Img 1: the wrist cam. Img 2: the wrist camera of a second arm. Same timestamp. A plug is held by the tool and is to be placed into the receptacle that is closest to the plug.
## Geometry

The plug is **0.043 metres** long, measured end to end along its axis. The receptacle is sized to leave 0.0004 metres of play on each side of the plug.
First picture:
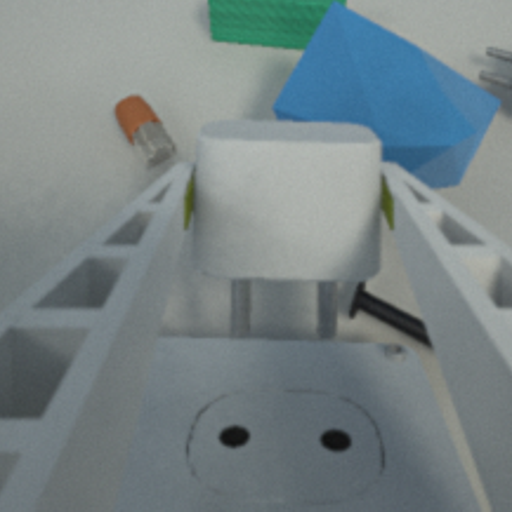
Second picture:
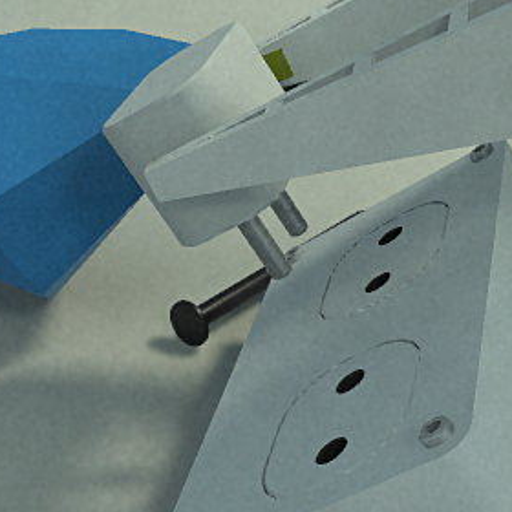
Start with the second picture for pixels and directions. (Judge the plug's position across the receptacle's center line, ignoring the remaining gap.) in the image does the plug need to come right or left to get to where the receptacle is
right
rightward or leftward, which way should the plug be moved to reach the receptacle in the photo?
rightward
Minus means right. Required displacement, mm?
-14 mm
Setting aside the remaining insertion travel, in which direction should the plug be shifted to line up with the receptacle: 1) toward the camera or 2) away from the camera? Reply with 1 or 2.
1
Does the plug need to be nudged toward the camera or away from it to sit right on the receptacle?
Toward it
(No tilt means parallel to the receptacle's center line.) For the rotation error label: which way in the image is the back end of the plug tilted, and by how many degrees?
Right, 3°
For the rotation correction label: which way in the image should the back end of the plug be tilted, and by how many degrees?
Left, 3°
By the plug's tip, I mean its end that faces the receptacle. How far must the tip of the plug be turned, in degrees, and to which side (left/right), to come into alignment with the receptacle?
3 degrees, right
